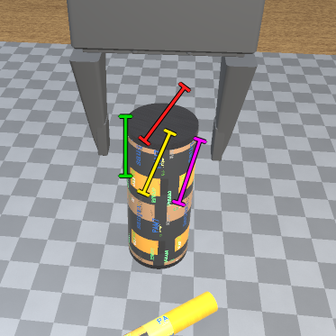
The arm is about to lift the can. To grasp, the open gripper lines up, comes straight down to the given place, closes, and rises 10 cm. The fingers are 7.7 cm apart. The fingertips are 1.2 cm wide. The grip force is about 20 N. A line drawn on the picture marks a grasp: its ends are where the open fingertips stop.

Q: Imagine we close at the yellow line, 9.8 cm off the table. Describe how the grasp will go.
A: It's held firmly, and lifts cleanly.
